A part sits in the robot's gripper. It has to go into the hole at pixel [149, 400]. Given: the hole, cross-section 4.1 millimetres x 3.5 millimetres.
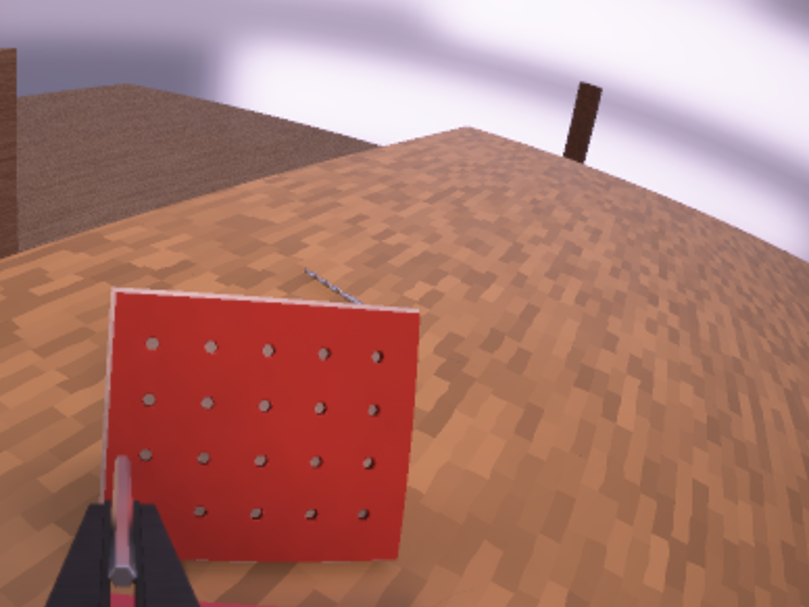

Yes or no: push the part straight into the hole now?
No. Roll the part 3° clockwise, as seen from its tail end. Shift the part 7 mm right and 12 mm toward the top of the picture. Then guide it straight in.
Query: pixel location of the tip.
[122, 461]
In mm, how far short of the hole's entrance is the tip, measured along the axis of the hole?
Hard to tell when looking along the axis: about 19 to 39 mm. A look from the side would help.
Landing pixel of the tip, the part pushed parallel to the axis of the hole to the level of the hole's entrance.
[126, 440]
